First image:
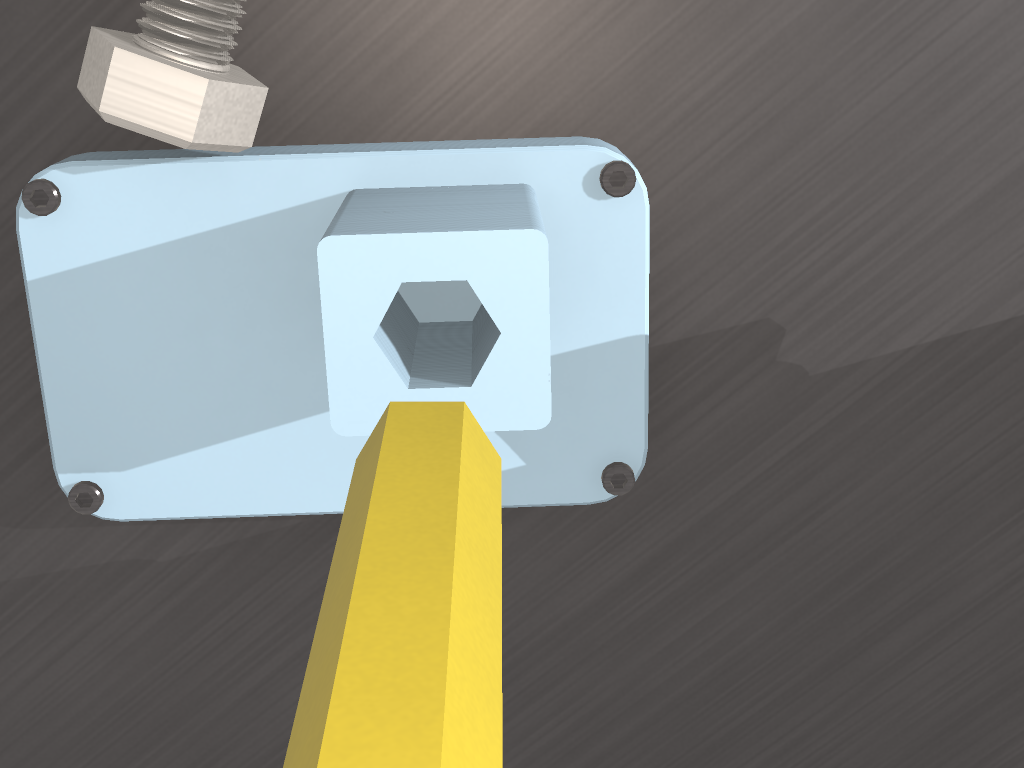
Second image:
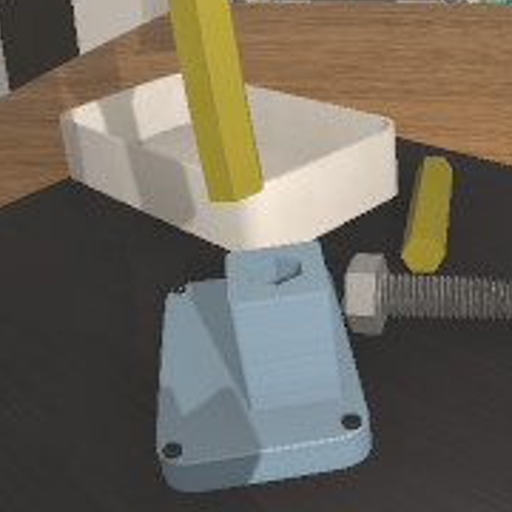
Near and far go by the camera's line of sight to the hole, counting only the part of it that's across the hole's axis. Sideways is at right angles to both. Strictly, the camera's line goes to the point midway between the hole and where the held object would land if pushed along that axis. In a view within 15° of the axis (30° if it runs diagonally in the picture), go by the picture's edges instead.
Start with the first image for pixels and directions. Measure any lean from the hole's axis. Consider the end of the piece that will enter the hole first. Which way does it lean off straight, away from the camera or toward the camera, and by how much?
Toward the camera, 5°

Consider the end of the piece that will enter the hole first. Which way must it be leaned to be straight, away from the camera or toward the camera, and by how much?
Away from the camera, 5°

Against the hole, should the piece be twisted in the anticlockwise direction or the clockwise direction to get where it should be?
anticlockwise

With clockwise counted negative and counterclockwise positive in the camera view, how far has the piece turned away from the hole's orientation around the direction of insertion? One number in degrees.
-2°

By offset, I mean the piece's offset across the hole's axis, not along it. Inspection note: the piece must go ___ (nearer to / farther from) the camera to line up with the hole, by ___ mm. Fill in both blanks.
Nearer to, 7.9 mm
